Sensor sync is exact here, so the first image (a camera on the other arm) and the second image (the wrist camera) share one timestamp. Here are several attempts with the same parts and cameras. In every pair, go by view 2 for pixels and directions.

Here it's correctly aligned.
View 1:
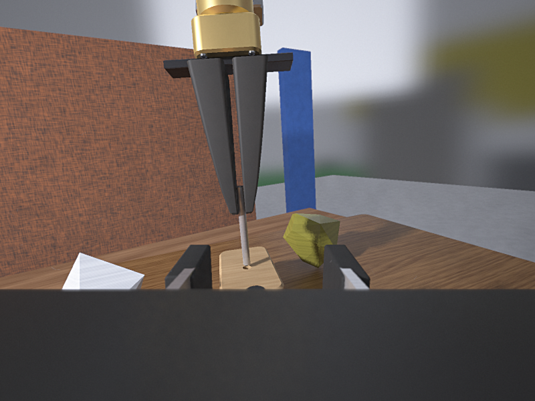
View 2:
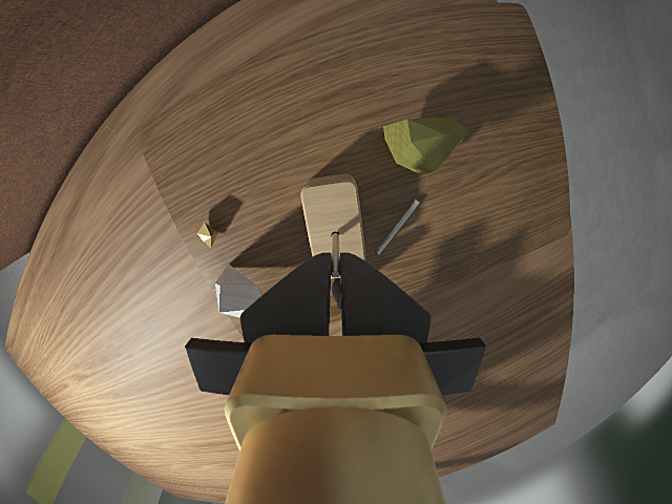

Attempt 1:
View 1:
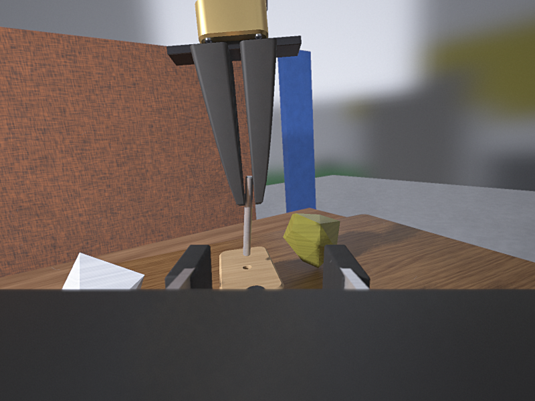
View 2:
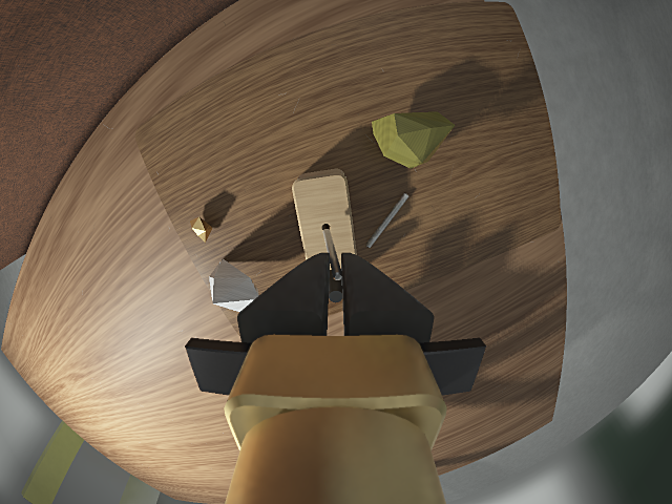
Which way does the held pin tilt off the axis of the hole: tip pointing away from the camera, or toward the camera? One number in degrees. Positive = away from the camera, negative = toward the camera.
-6.0
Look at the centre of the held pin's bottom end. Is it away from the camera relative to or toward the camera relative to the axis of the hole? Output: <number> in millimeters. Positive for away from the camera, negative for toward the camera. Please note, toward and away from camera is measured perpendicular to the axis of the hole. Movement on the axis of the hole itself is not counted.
0.0
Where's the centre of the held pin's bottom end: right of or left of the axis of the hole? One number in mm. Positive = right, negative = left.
0.5
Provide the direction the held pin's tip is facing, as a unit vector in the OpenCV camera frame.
[-0.14, -0.50, 0.85]
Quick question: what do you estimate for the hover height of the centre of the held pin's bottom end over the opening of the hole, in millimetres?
10.7 mm

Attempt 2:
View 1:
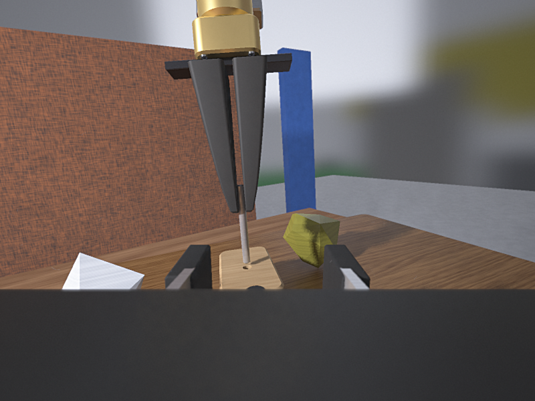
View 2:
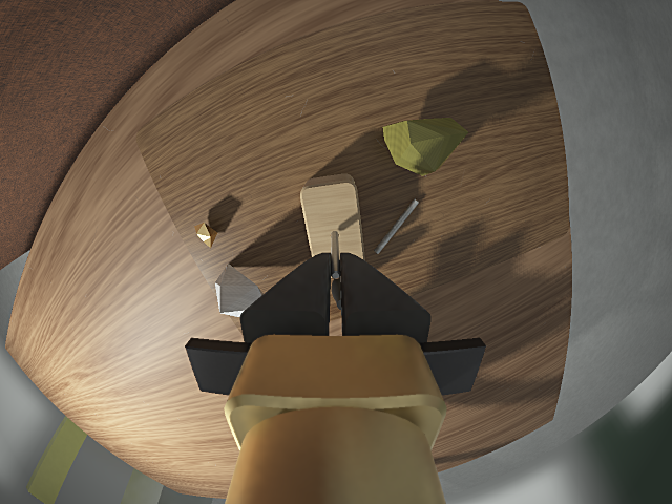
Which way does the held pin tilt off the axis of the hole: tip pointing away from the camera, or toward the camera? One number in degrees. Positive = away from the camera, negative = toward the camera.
-1.7
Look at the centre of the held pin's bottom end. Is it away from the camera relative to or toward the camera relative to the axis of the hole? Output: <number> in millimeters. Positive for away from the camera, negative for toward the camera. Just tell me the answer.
-2.8
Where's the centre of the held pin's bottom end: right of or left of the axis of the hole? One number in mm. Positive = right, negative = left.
-0.1
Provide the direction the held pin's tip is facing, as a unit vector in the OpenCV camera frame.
[-0.01, -0.46, 0.89]
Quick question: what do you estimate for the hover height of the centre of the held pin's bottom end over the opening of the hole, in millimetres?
3.0 mm

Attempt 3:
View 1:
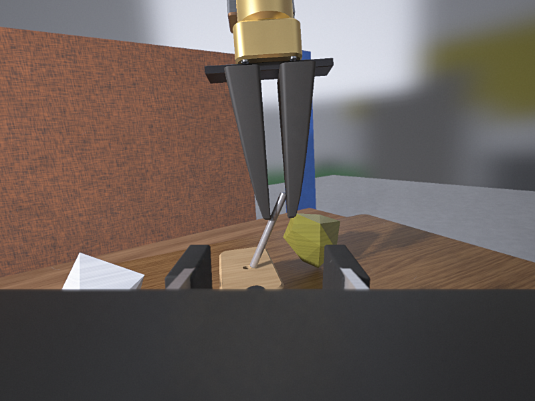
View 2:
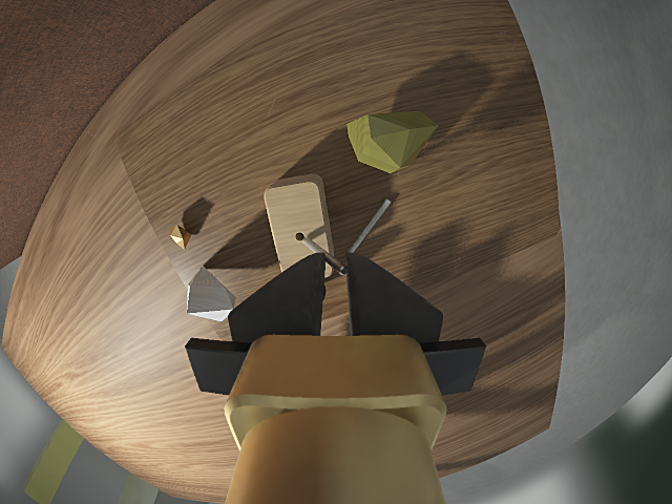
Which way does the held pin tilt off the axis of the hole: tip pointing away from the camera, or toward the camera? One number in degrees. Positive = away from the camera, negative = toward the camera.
11.2
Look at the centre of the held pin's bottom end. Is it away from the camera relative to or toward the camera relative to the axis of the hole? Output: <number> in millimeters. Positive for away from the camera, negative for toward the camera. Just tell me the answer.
1.0
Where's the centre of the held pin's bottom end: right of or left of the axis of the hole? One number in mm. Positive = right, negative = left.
5.3
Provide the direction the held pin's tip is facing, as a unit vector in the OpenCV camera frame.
[-0.45, -0.34, 0.83]
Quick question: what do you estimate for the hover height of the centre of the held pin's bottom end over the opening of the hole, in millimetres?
1.1 mm

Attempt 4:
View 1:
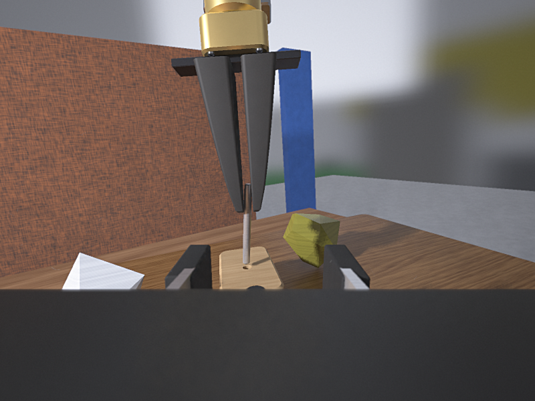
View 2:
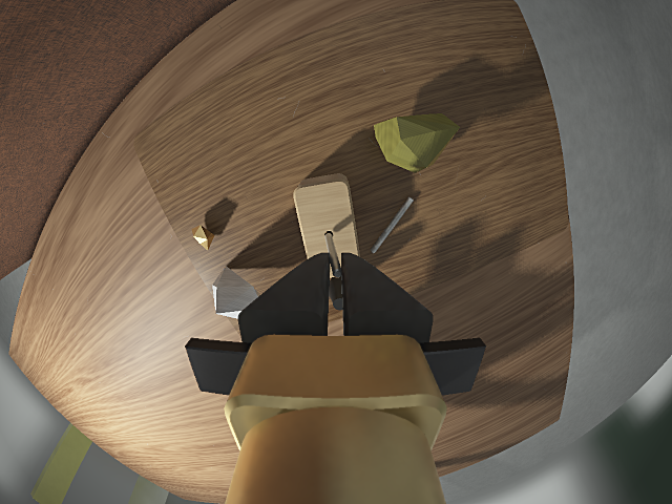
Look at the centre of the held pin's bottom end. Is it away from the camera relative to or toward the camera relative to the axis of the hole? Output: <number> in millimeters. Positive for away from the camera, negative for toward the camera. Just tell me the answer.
0.0
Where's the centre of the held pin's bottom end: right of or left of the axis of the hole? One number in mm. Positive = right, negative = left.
-0.5
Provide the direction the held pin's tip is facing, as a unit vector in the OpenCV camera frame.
[-0.11, -0.42, 0.90]
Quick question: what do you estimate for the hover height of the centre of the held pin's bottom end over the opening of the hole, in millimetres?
3.6 mm

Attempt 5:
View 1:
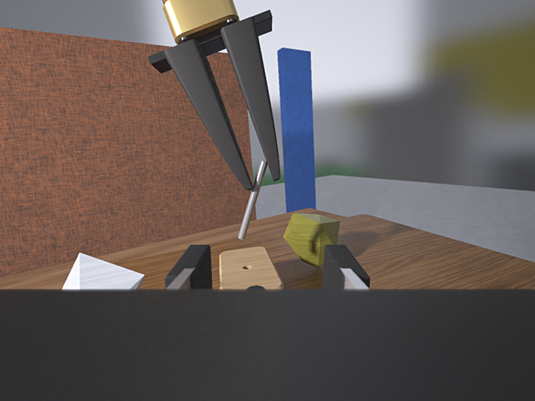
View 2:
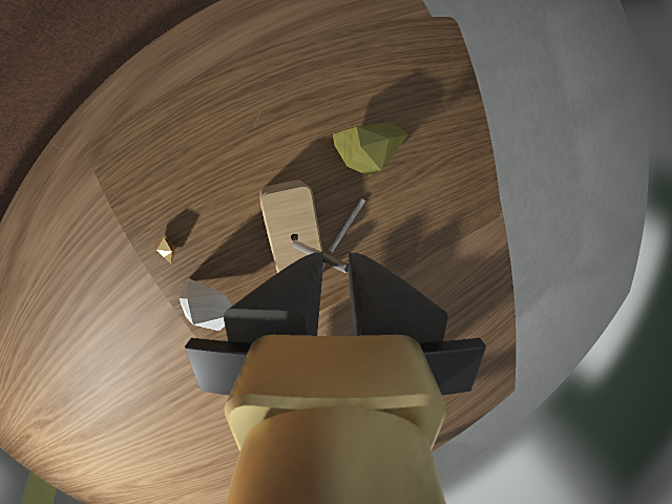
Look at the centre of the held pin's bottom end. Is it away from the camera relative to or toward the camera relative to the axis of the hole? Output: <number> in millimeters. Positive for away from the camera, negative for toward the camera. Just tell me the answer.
-3.6
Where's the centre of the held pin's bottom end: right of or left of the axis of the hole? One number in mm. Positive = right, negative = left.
-2.0
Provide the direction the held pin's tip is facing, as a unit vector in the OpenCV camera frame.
[-0.60, -0.27, 0.75]
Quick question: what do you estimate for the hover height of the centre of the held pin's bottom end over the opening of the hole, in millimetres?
24.1 mm
